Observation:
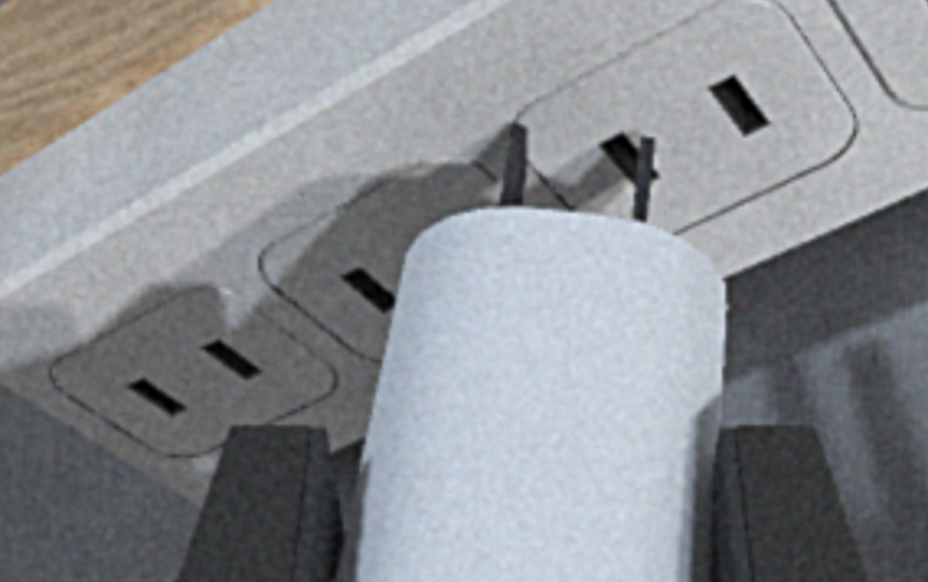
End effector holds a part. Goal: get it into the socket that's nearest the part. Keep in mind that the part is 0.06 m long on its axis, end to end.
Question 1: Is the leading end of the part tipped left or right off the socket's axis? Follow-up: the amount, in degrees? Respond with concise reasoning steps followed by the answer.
Leading end at (583, 149)
30 mm back along its center line: (548, 400)
If it were straight, that would be at (597, 383)
The difference has a component of 51.7 px left
At about 11.31 px/mm, that's 51.7 / 11.31 = 4.6 mm
Its back end leans asin(4.6 / 30) = 9° that way, so its leading end points right
=> Right, 9°

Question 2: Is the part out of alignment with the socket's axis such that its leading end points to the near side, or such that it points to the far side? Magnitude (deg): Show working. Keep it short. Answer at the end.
Leading end at (583, 149)
30 mm back along its center line: (548, 400)
If it were straight, that would be at (597, 383)
The difference has a component of 16.7 px to the far side
At about 6.96 px/mm, that's 16.7 / 6.96 = 2.4 mm
Its back end leans asin(2.4 / 30) = 5° that way, so its leading end points to the near side
=> Near side, 5°

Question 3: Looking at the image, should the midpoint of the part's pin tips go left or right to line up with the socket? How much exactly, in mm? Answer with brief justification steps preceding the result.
Leading end at (583, 149), socket at (683, 134)
Gap along the axis ≈ 1.4 mm
Pushed straight in, it lands at (583, 140)
Its miss has a component of 100.8 px left
Scale that way ≈ 9.91 px/mm
Offset = 100.8 / 9.91 = 10.2 mm
=> Right, 10.2 mm

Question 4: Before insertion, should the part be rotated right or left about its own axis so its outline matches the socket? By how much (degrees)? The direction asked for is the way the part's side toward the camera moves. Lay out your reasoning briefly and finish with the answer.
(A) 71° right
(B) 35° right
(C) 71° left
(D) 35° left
Across its leading end, its midline runs from (513, 143) to (653, 156)
Matched to the socket, that would run from (526, 170) to (644, 127)
So it's rolled about 35° right
=> D

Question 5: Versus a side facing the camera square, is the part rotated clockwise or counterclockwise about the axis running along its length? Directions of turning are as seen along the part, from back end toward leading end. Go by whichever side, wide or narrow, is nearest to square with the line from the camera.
Counterclockwise

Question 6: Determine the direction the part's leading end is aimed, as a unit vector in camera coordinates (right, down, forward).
[0.13, -0.83, 0.54]

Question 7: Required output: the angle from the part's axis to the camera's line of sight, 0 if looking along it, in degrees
48°

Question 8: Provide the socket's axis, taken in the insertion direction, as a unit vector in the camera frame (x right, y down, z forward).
[-0.01, -0.78, 0.63]
